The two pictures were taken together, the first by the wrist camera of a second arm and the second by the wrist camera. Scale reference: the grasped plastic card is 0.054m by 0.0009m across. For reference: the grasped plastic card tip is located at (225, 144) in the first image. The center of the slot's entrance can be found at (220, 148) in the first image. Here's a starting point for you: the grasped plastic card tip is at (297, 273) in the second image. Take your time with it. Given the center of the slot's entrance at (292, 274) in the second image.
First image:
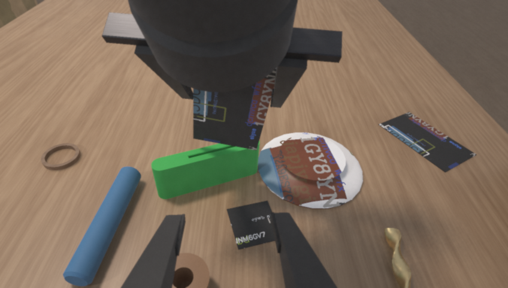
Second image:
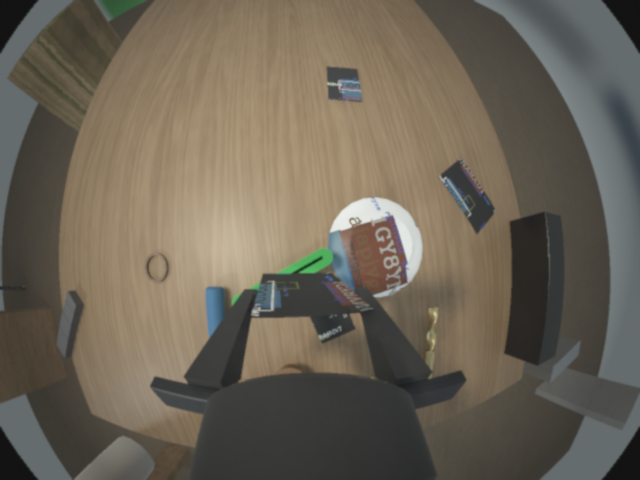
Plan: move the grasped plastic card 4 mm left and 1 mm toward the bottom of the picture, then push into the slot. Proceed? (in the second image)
No. Tilt the grasped plastic card's tail end 7° left and 10° toward the top of the picture, pivoting on its tip. Twist it 29° counterclockwise, as seen from its tail end. Then make that move, and slide it straight in.
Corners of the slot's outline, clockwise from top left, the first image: (188, 155), (249, 140), (251, 142), (189, 157)
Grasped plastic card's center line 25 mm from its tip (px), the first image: (227, 125)
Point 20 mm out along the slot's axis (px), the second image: (291, 274)
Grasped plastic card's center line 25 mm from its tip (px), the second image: (300, 281)
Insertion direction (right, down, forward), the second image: [-0.06, 0.12, 0.99]
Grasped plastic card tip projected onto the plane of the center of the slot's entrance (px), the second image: (297, 273)
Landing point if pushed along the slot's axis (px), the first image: (225, 148)
